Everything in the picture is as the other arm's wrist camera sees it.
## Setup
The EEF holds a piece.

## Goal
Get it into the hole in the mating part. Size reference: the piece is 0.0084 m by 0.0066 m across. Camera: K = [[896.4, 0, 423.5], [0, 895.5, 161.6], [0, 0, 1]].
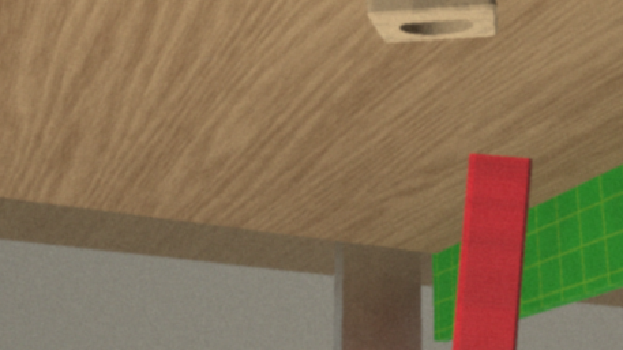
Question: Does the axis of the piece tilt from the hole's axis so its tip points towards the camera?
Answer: Yes
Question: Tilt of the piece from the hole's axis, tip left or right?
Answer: Right
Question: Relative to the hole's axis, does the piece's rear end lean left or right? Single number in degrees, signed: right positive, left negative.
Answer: -8
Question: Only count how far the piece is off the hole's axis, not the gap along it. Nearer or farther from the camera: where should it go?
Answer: nearer
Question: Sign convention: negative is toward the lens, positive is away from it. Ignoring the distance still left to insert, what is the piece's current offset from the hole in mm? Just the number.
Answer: 6.8
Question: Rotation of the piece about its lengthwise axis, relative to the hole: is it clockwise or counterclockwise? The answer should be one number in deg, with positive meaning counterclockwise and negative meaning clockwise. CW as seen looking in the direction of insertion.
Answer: -5
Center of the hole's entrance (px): [436, 26]
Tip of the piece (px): [500, 156]
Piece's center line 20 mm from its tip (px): [487, 307]
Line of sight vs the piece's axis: 87 degrees
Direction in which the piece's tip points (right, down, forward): [0.09, -1.00, 0.03]
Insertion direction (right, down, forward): [-0.04, -1.00, 0.09]
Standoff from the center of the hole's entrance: 16.3 mm
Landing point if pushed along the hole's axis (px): [494, 35]
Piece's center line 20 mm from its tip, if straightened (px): [508, 309]
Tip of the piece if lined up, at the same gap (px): [441, 154]
